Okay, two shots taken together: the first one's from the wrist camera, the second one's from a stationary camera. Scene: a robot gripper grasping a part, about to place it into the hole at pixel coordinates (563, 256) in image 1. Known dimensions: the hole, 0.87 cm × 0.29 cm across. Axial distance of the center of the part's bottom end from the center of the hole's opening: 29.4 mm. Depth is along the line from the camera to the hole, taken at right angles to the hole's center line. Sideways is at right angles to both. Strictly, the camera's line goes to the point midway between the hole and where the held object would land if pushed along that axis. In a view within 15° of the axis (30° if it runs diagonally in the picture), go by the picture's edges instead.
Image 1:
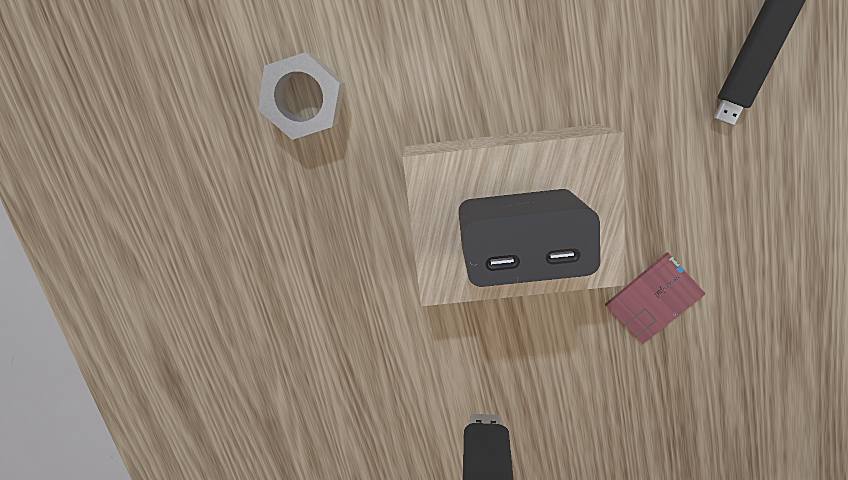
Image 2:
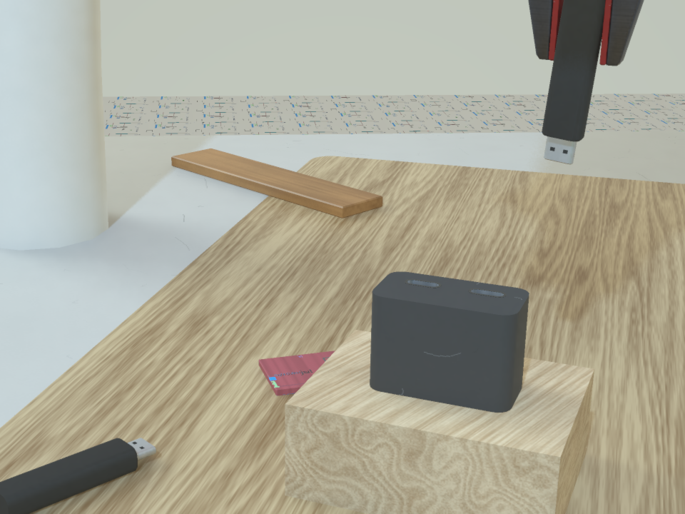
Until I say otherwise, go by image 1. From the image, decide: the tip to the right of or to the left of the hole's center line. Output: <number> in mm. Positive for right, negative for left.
-35.5

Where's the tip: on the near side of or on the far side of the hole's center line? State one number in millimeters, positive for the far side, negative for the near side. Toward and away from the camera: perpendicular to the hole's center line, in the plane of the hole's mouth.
22.3

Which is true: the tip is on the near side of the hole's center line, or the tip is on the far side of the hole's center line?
far side

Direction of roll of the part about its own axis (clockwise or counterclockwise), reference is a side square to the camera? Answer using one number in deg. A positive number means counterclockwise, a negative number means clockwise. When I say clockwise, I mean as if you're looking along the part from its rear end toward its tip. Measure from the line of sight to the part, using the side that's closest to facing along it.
-4

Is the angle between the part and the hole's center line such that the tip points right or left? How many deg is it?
right, 5°

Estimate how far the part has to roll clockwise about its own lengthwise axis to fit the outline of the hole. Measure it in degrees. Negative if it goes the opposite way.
-6

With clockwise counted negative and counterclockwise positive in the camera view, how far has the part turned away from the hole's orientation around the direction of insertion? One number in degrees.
-6°
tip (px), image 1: (485,417)
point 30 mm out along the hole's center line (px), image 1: (593,297)
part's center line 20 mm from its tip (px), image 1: (487,473)
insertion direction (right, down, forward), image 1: [0.00, -0.30, 0.95]
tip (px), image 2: (558,161)
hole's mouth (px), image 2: (422,283)
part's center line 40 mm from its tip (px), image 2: (583,14)
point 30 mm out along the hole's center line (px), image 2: (427,175)
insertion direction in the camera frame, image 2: [-0.02, 0.94, 0.33]
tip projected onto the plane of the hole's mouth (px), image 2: (549,261)
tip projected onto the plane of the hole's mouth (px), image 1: (475,360)

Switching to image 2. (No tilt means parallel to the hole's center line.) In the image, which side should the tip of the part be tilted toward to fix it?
Right

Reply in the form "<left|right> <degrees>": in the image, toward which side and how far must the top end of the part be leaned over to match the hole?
left 5
